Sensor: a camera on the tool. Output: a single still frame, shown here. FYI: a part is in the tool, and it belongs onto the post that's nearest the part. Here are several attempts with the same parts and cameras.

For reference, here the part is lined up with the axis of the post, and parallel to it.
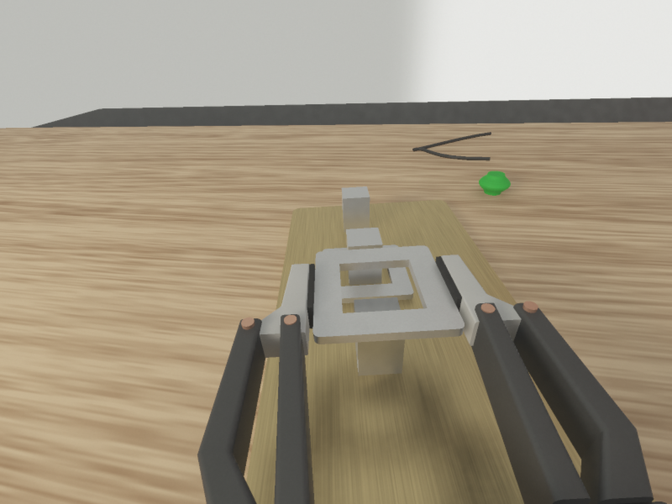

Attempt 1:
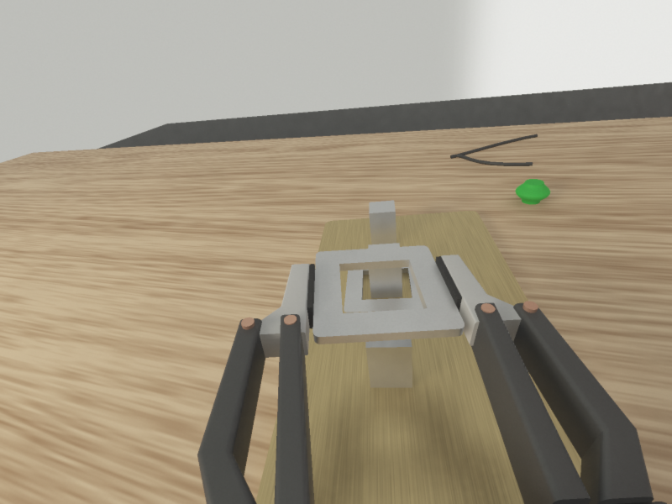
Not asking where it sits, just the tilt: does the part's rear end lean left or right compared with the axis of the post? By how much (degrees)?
right, 4.6 degrees
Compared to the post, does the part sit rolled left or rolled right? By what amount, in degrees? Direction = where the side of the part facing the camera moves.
right, 7.0 degrees
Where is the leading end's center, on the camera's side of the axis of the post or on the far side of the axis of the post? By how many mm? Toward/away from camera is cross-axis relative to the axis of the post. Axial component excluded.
camera's side, 2.7 mm

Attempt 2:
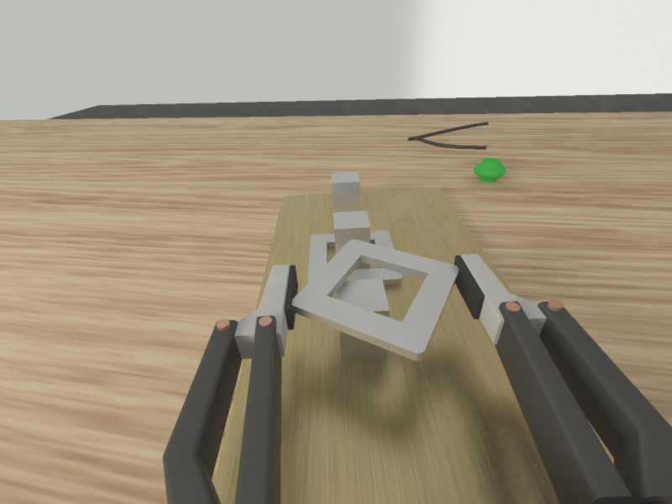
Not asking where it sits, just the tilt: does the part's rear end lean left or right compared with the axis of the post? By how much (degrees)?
right, 0.5 degrees
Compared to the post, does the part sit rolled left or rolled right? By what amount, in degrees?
left, 31.3 degrees
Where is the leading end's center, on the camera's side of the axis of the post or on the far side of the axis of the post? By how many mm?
far side, 1.5 mm

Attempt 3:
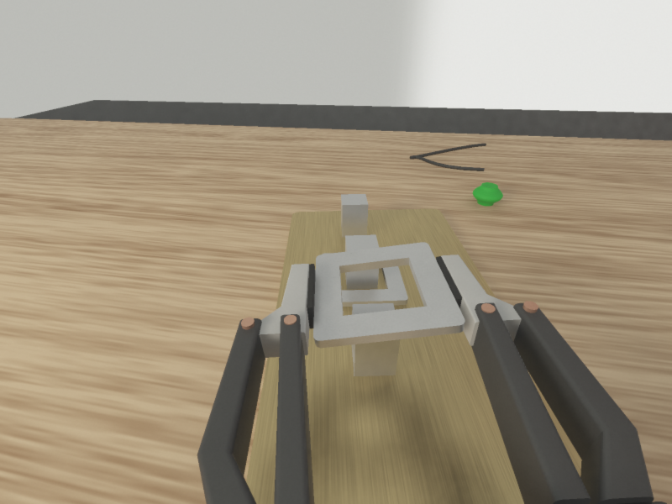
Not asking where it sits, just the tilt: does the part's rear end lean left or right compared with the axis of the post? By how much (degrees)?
left, 6.5 degrees
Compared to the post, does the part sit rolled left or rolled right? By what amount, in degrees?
0.0 degrees
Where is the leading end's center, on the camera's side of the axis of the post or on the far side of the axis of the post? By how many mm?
camera's side, 5.3 mm

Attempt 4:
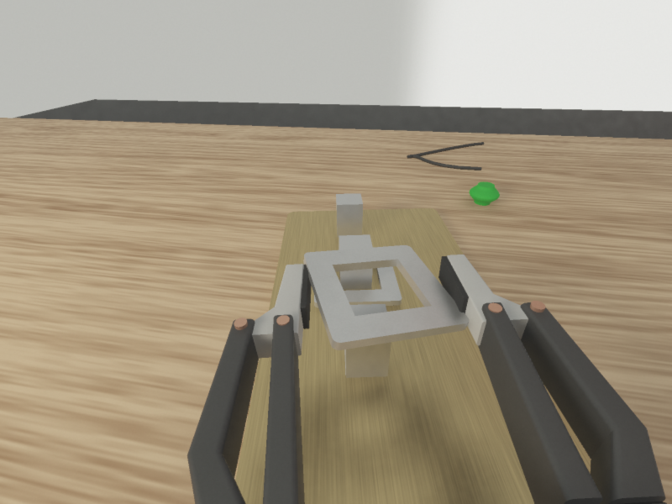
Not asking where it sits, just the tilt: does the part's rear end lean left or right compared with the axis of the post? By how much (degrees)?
right, 6.2 degrees
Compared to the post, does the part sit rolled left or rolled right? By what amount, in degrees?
right, 13.9 degrees
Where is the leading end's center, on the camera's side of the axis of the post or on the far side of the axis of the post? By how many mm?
camera's side, 3.7 mm
